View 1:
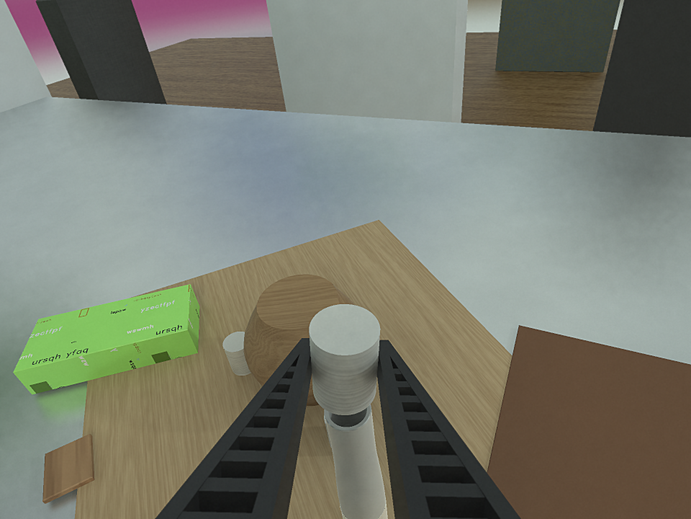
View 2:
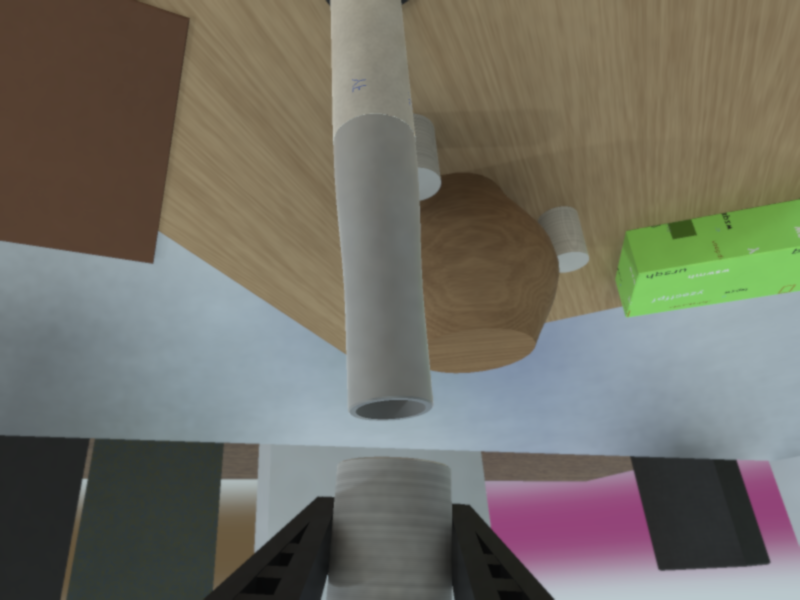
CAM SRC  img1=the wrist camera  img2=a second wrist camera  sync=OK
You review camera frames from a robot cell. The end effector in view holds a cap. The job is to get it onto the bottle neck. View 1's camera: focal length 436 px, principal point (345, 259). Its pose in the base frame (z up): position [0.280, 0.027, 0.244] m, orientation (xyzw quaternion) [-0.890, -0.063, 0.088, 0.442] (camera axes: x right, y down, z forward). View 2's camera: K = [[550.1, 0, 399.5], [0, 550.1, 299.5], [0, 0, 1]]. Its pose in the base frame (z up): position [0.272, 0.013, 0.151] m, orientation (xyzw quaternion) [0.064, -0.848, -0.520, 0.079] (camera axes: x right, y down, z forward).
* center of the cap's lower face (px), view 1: (344, 388)
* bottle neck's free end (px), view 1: (347, 409)
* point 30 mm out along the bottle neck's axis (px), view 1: (336, 344)
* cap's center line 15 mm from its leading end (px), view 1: (344, 354)
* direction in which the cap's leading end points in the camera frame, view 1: [0.00, 0.81, 0.59]
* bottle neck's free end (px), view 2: (390, 410)
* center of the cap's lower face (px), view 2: (394, 467)
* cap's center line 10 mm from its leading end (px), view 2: (391, 531)
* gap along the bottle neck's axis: 9.4 mm
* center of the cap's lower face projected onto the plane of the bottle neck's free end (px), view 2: (391, 411)
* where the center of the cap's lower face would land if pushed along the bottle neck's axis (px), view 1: (347, 406)
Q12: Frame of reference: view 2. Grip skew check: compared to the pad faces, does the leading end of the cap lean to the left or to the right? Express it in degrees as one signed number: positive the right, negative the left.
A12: -0.8
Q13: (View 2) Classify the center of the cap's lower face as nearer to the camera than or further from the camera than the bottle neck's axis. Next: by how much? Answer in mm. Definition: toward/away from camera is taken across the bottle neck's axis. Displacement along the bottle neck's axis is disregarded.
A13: 1.0 mm further
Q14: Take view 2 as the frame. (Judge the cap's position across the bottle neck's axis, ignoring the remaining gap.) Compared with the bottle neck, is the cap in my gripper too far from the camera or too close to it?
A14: It's too far from the camera.
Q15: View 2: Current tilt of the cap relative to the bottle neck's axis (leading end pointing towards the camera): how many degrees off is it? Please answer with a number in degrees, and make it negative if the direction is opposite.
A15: 0.4
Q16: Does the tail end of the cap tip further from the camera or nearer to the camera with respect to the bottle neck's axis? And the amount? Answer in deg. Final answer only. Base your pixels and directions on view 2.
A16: 0.4° further
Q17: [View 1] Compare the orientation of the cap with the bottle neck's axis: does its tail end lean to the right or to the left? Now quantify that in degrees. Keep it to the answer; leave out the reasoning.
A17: 6.0° right
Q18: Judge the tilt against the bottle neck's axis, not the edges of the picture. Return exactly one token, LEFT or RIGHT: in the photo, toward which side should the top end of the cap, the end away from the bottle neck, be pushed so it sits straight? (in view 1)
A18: LEFT
